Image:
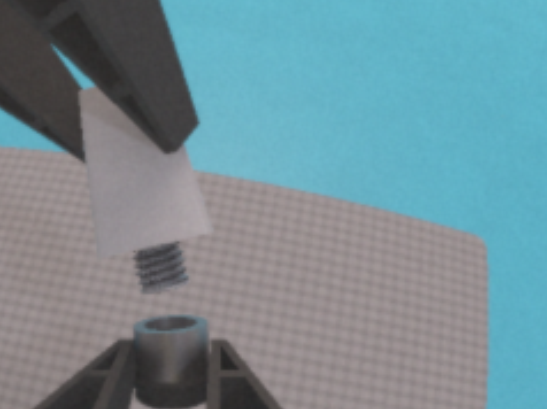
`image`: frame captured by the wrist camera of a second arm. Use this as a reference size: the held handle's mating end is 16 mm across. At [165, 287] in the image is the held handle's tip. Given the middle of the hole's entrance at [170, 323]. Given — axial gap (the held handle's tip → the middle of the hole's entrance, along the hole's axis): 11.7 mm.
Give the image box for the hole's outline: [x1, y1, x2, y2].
[143, 317, 197, 330]
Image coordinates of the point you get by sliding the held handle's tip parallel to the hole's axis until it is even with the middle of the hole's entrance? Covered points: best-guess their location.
[167, 325]
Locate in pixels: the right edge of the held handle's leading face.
[188, 282]
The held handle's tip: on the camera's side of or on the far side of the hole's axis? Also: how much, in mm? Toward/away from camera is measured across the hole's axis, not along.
Can't tell exactly from this view: somewhere between 7.0 mm to the camera's side and 6.0 mm to the far side. A closer look or another angle would help.
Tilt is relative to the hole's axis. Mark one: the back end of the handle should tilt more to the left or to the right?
right
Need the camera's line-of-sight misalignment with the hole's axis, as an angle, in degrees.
76°
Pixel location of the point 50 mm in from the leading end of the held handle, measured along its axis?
[128, 125]
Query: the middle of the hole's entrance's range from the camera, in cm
16.0 cm
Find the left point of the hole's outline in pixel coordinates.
[143, 325]
